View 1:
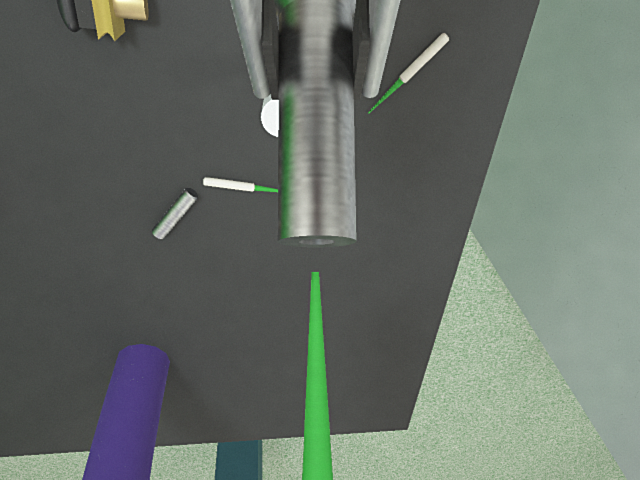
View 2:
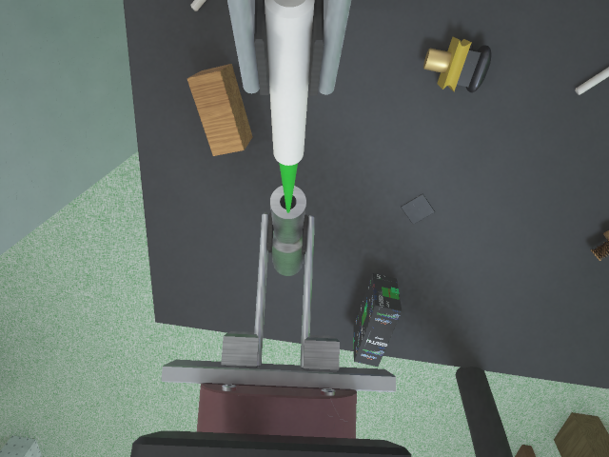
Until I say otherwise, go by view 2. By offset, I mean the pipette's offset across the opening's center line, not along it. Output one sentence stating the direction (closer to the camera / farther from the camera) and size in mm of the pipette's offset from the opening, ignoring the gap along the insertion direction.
The pipette is 5 mm closer to the camera.
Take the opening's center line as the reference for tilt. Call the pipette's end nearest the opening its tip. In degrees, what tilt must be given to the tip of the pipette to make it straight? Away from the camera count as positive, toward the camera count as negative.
+5°
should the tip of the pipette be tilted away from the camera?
yes
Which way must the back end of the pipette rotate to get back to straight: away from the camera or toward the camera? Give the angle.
Toward the camera, 5°
